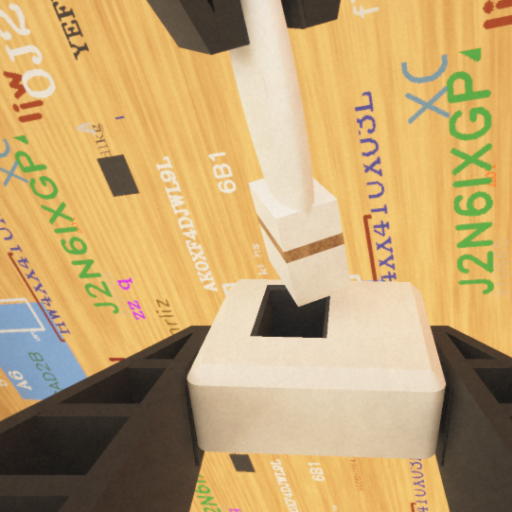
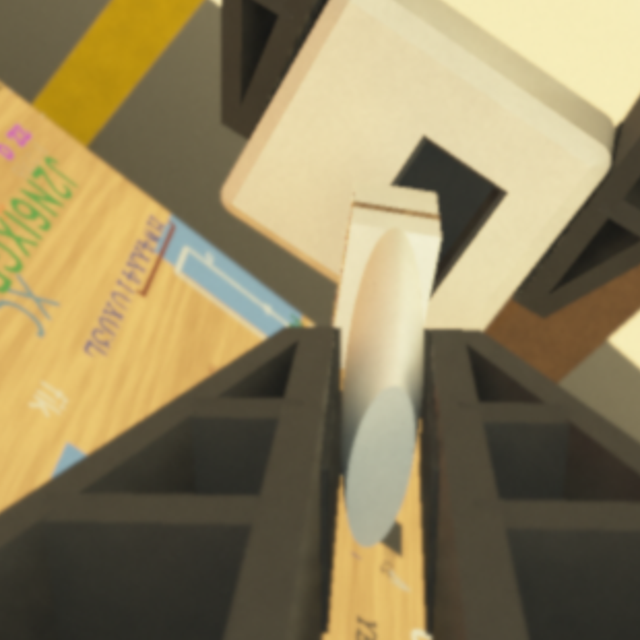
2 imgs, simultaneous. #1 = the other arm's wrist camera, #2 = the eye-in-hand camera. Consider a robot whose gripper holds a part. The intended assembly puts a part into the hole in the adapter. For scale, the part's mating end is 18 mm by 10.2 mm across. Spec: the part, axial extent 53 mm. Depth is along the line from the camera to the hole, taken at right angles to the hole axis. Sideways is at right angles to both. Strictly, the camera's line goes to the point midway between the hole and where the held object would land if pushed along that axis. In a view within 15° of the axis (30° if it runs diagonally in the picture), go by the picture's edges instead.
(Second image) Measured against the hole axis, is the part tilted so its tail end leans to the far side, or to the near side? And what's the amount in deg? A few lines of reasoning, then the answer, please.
Tip at (384, 251)
50 mm back along its center line: (380, 452)
If it were straight, that would be at (260, 464)
The difference has a component of 58.9 px to the near side
At about 9.03 px/mm, that's 58.9 / 9.03 = 6.5 mm
Its tail end leans asin(6.5 / 50) = 7° that way, so its tip points to the far side
Final answer: Near side, 7°
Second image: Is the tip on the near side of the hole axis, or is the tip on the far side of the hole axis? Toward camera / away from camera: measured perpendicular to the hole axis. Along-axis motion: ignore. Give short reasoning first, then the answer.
The second image: tip at (384, 251), hole at (422, 225)
The first image: tip at (308, 275), hole at (294, 308)
Let g be the gap along the axis, d the offset away from the second image's camera, and s the offset to the right in the second image
s ≈ -2.8 mm
In the second image it looks 5.2 mm out along the axis: 0.41 g + 0.91 d + 0.02 s = 5.2
In the first image it looks 6.1 mm out along the axis: 0.89 g + 0.46 d + 0.01 s = 6.1
Solving: g = 5.1 mm, d = 3.5 mm
Final answer: Far side
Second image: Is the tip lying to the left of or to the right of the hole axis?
Left
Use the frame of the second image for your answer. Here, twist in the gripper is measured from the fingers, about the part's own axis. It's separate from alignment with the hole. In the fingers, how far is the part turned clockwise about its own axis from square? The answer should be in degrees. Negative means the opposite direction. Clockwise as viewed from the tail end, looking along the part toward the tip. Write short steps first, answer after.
Across its tip, its midline runs from (346, 245) to (421, 257)
Square in the fingers, that would run from (346, 250) to (421, 251)
So it's rolled about 8° clockwise
Final answer: 8
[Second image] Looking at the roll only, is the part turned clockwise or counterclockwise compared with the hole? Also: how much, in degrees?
Counterclockwise, 22°
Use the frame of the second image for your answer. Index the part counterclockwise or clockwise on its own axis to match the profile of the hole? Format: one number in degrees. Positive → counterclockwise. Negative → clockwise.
-22
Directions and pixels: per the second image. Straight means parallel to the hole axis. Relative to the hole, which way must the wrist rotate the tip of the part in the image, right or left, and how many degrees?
Right, 10 degrees
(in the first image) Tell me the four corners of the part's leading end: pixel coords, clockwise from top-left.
(272, 264), (317, 249), (349, 288), (298, 306)
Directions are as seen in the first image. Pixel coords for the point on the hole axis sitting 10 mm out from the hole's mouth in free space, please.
(292, 258)
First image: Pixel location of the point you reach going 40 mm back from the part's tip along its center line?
(255, 35)
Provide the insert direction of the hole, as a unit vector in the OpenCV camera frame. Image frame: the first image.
[0.00, 0.86, 0.50]
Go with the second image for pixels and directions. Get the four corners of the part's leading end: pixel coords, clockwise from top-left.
(356, 181), (433, 194), (409, 316), (337, 305)
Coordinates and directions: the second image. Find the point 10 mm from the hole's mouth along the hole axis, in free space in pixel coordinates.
(407, 255)
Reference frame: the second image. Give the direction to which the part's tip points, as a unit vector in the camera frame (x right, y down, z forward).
[0.00, -0.43, 0.90]
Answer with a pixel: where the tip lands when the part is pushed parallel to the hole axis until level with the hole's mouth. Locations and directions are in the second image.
(392, 236)
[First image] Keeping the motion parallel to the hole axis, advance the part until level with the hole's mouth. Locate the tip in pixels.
(308, 300)
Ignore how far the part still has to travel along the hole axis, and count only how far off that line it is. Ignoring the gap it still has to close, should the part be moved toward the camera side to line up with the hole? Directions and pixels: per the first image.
Yes
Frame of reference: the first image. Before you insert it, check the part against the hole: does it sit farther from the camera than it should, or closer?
Farther
